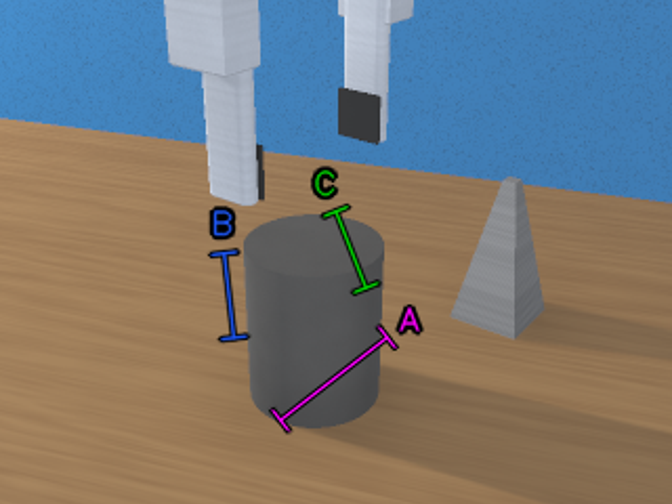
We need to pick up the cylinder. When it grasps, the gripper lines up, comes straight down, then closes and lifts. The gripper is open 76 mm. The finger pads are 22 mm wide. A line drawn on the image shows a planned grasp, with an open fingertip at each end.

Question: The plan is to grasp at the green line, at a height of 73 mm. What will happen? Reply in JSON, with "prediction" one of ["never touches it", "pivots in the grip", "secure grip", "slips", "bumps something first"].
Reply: {"prediction": "secure grip"}
